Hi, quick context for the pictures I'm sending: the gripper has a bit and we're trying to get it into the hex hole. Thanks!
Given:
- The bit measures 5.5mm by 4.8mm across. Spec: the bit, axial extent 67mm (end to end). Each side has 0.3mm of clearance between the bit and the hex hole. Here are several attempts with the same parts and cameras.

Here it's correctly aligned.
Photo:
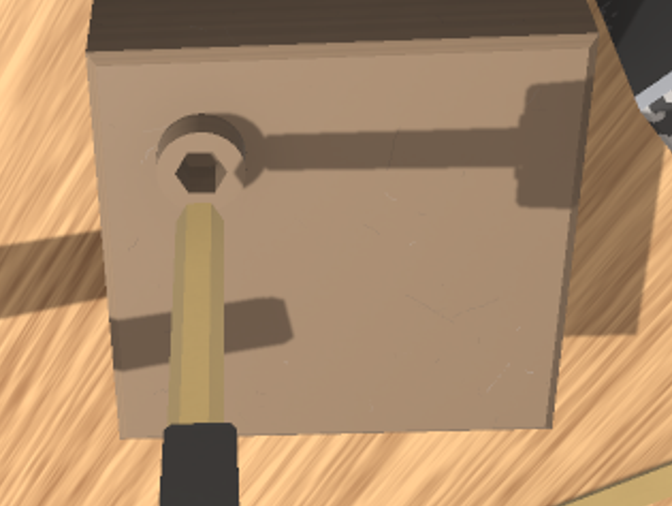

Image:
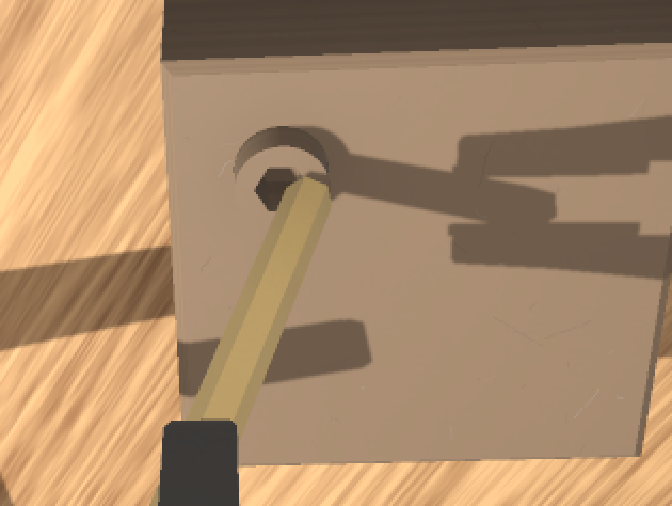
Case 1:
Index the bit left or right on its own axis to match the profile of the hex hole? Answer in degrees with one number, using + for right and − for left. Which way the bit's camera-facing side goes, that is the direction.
-20.3
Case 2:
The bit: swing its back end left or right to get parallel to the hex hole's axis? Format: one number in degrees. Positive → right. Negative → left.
15.6
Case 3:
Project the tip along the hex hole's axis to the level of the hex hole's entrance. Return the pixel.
(309, 192)

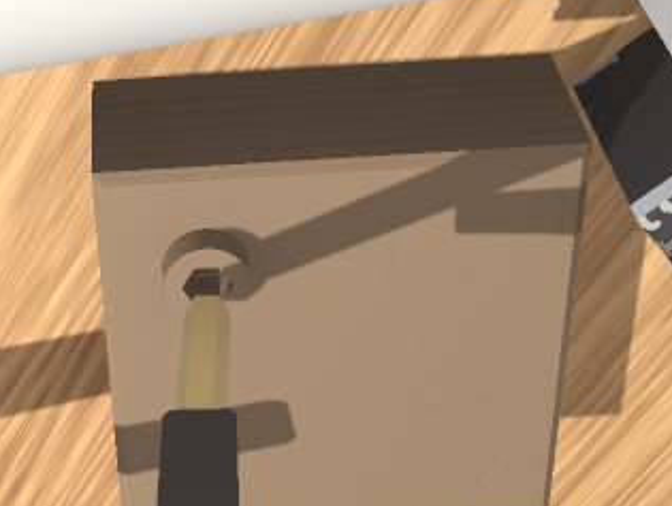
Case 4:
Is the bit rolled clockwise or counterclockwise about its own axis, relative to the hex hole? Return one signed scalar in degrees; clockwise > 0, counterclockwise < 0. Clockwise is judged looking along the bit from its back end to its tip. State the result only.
0.0
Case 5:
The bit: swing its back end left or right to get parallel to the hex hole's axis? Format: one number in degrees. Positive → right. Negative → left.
3.2
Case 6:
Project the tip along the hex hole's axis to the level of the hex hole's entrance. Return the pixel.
(205, 286)

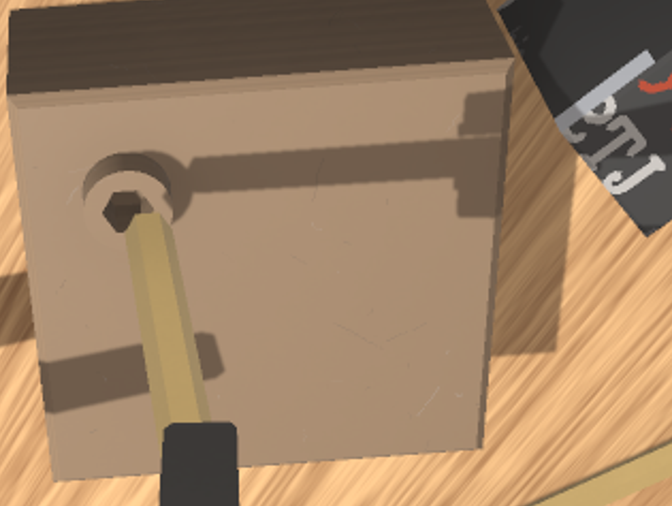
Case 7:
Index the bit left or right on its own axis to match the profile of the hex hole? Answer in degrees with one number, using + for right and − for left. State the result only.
0.0
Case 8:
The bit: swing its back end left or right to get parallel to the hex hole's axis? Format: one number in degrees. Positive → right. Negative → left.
-2.4
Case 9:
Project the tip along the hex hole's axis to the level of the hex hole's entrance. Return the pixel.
(145, 197)

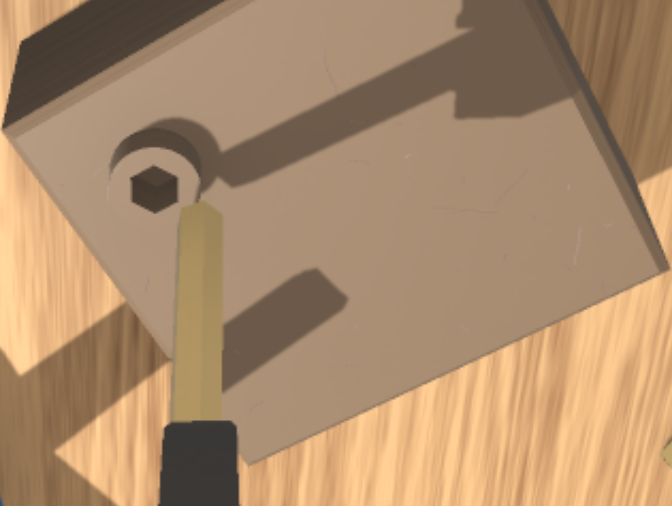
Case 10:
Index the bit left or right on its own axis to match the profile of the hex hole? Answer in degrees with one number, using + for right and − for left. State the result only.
-11.7
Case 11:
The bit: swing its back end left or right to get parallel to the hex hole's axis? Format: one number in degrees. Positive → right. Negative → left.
0.1
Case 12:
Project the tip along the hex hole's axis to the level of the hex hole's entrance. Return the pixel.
(200, 205)

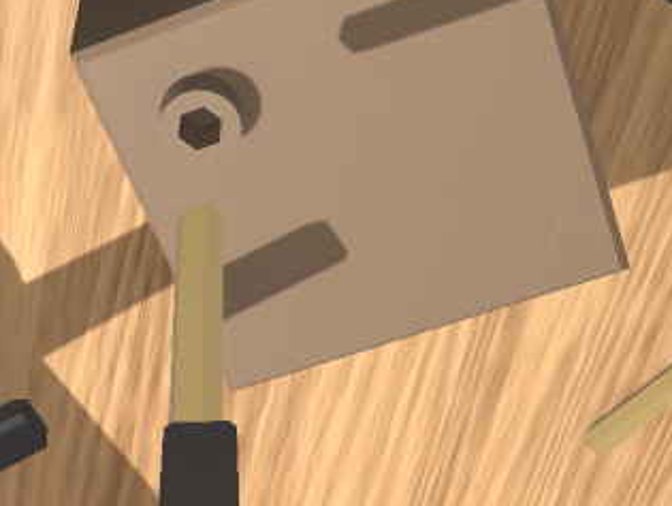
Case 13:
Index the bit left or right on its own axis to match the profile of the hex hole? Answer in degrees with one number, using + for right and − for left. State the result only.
-5.3
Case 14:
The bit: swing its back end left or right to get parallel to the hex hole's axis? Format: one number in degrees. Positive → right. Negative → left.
-0.8
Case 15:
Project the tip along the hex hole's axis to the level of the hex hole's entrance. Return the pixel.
(205, 104)
